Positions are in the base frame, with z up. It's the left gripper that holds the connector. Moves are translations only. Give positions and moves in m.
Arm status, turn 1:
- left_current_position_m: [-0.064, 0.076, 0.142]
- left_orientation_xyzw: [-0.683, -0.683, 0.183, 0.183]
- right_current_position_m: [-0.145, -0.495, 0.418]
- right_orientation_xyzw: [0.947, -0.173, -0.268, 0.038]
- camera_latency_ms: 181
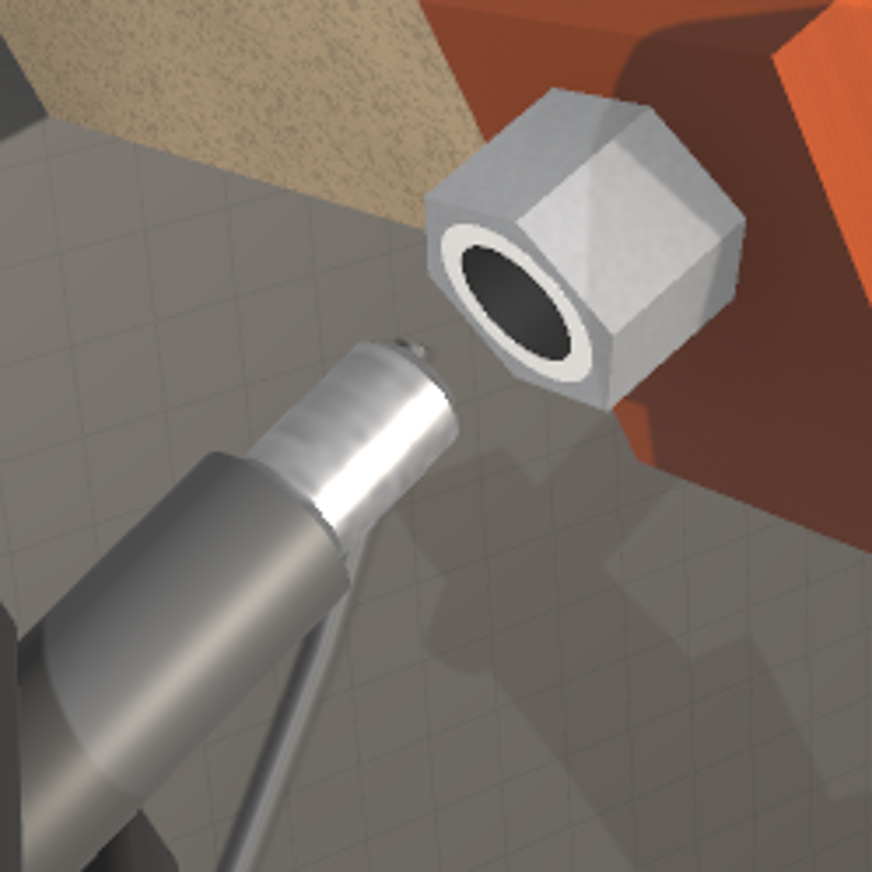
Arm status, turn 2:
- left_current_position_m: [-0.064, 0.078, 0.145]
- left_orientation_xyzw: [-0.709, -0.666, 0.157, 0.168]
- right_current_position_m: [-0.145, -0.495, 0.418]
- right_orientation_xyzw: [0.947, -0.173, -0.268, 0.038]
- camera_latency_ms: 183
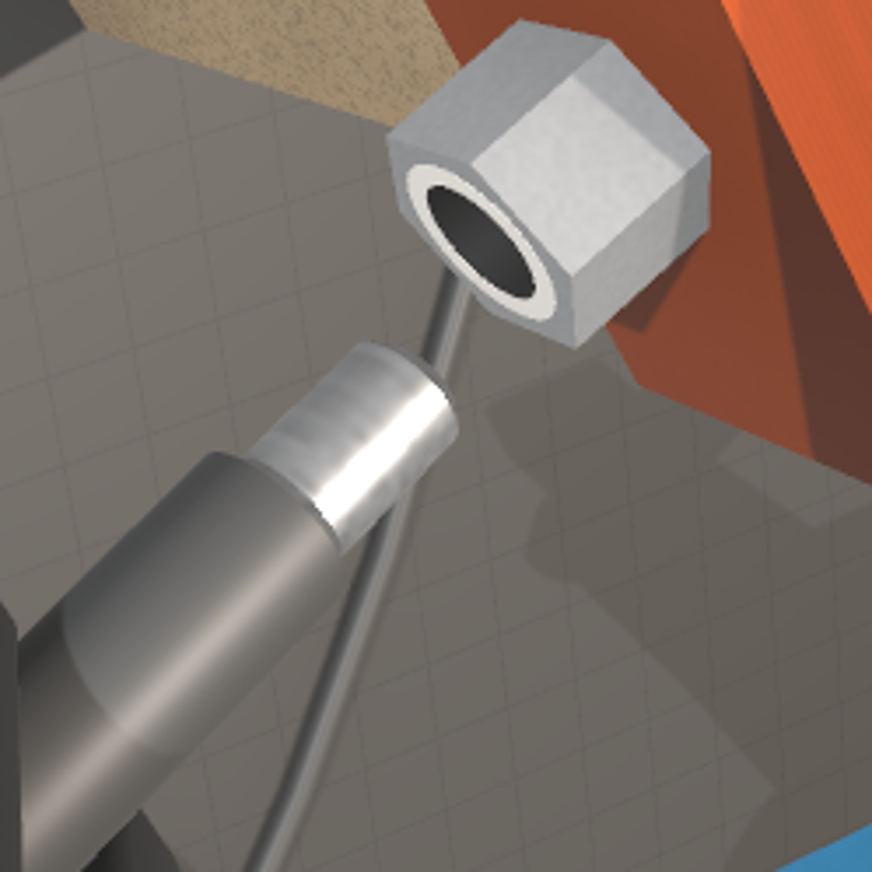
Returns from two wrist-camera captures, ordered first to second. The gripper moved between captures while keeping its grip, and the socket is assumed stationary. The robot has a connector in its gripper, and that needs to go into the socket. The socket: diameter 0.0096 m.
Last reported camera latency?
183 ms
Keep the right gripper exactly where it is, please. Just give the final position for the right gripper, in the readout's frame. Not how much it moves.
[-0.145, -0.495, 0.418]
